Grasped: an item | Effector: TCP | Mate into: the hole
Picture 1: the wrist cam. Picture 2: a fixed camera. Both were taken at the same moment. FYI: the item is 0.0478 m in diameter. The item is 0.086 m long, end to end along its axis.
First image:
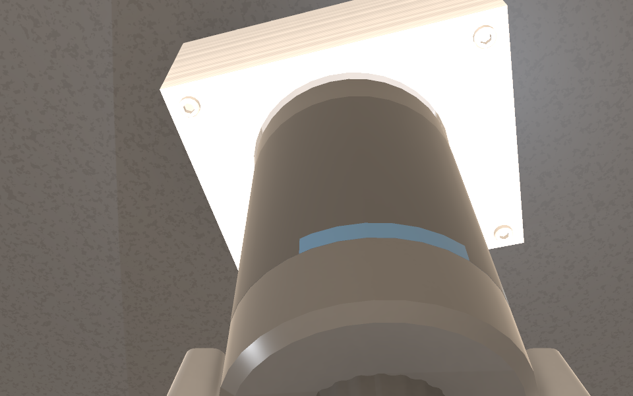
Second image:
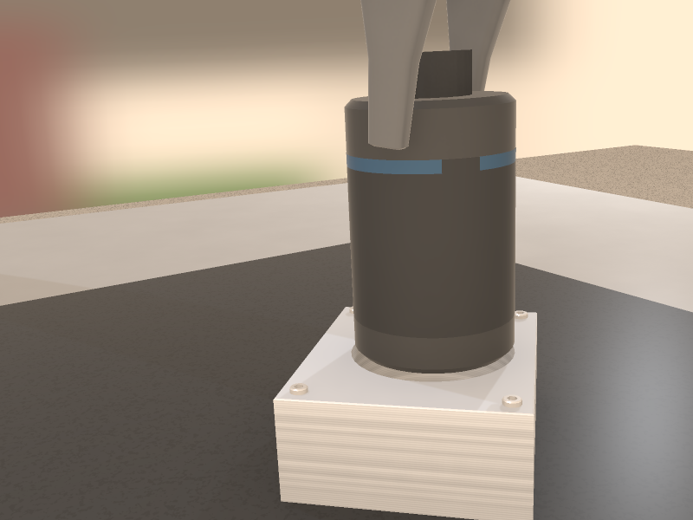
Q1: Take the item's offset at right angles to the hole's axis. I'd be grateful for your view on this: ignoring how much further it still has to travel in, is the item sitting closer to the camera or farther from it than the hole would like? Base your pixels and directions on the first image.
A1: closer

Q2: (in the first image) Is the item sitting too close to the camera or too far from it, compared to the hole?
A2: Too close

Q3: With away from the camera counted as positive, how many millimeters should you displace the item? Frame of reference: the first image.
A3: 0.6 mm
